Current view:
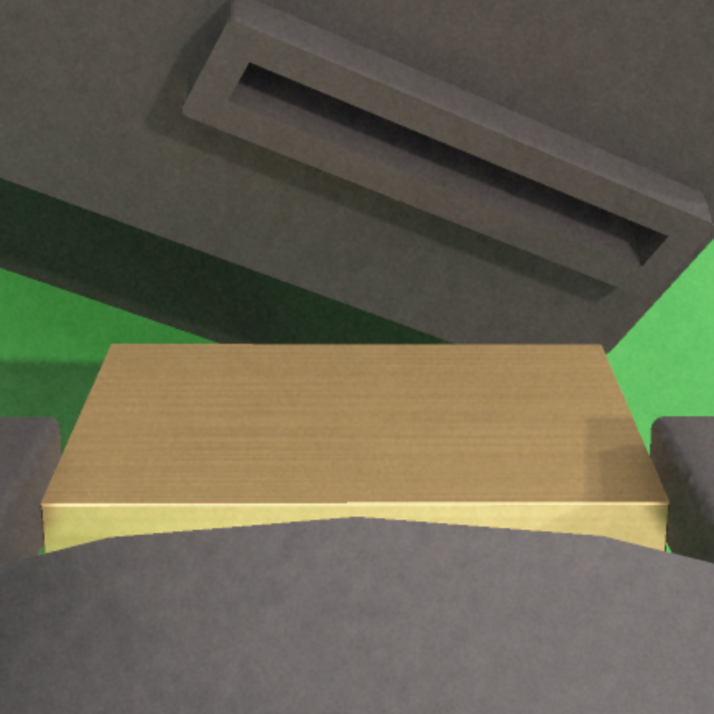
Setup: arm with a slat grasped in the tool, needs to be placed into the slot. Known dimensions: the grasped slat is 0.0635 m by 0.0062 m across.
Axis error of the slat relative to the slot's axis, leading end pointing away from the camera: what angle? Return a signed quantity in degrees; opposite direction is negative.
23
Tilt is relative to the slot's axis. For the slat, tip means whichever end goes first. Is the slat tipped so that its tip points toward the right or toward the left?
Its tip points toward the left.
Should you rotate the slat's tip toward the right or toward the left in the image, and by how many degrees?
Toward the right, 2°
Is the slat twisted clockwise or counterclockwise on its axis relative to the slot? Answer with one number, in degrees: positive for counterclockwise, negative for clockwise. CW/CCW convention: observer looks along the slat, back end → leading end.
27
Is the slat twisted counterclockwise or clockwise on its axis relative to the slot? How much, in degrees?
counterclockwise, 27 degrees
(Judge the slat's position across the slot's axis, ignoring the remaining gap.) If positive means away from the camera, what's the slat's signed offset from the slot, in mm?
+15.5 mm
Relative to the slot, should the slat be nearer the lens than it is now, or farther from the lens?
Nearer
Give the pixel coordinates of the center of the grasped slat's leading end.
(357, 365)
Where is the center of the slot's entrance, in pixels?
(457, 171)
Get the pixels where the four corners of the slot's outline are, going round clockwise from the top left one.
(249, 61), (668, 236), (641, 267), (227, 100)
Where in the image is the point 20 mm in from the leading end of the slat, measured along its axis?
(357, 436)
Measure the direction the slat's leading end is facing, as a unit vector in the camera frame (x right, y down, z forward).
[-0.02, -0.29, 0.96]
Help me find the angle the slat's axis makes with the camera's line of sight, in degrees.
24 degrees
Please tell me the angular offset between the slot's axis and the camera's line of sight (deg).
39 degrees
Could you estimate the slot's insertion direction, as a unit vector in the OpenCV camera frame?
[0.00, -0.65, 0.76]
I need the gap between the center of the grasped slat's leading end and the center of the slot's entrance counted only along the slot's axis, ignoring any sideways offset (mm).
20.7 mm
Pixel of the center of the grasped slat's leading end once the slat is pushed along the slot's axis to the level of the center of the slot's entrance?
(359, 257)
